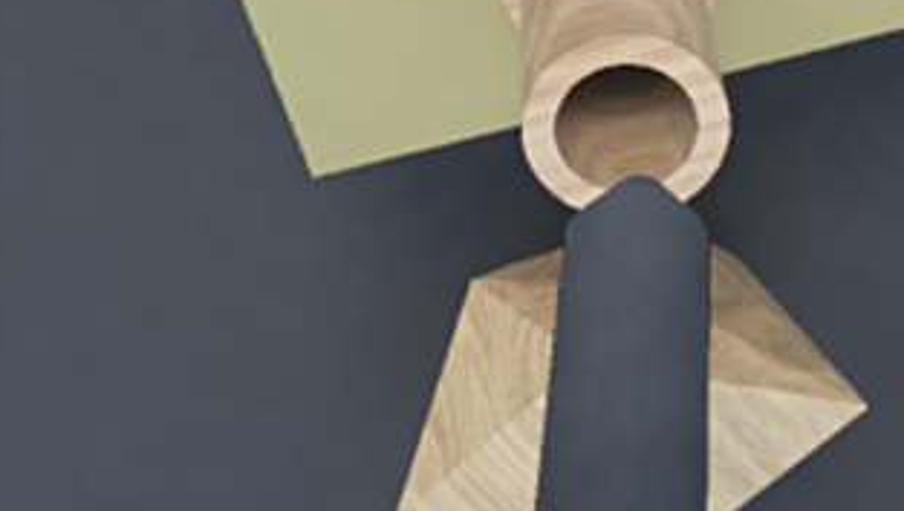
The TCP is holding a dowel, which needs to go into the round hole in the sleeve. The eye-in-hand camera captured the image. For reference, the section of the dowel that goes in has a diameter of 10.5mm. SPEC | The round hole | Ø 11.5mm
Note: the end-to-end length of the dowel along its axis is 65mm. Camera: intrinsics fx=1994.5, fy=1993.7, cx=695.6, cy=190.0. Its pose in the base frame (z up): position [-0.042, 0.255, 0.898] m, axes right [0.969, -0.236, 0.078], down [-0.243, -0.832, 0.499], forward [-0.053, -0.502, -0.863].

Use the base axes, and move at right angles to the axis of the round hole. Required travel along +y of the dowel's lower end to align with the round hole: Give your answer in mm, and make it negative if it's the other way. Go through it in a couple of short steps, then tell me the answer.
Move right ≈ -0.5 mm, along [0.99, -0.16, 0.00]
Move farther from the camera ≈ 0.5 mm, along [-0.16, -0.99, 0.00]
y: -0.5 × -0.16 + 0.5 × -0.99 = -0.4 mm
So: -0.4
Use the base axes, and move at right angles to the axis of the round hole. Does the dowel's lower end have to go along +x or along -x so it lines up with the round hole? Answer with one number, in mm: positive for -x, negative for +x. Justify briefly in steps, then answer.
Move right ≈ -0.5 mm, along [0.99, -0.16, 0.00]
Move farther from the camera ≈ 0.5 mm, along [-0.16, -0.99, 0.00]
x: -0.5 × 0.99 + 0.5 × -0.16 = -0.6 mm
So: 0.6
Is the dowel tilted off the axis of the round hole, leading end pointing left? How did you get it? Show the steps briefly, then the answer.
Leading end at (640, 198)
30 mm back along its center line: (623, 479)
If it were straight, that would be at (666, 445)
The difference has a component of 47.0 px left
At about 16.3 px/mm, that's 47.0 / 16.3 = 2.9 mm
Its rear end leans asin(2.9 / 30) = 6° that way, so its leading end points right
So: No
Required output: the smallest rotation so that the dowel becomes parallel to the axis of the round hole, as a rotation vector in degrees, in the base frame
[-4, 6, 0]
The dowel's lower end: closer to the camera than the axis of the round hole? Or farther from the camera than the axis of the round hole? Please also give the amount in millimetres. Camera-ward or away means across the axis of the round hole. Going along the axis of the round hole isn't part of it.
0.5 mm closer
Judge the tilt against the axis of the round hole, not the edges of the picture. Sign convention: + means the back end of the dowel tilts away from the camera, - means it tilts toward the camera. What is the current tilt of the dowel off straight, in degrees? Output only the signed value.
+5
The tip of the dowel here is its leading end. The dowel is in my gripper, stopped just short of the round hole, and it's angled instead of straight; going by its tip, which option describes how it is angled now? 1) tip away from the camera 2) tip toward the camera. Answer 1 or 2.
2
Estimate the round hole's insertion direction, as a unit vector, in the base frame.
[0.00, 0.00, -1.00]
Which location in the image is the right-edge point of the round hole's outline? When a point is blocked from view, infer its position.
(698, 121)
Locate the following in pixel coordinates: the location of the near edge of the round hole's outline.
(619, 64)
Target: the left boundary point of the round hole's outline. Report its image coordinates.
(554, 136)
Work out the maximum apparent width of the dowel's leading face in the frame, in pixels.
57
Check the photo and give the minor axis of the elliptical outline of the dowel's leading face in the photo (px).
46
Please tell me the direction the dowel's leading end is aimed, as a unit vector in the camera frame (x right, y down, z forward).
[0.01, -0.58, 0.82]
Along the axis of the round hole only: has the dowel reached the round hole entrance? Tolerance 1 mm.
No
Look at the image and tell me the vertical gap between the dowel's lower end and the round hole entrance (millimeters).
11.9
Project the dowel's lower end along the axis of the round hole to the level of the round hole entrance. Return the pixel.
(631, 122)
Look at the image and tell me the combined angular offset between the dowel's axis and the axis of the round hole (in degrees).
7
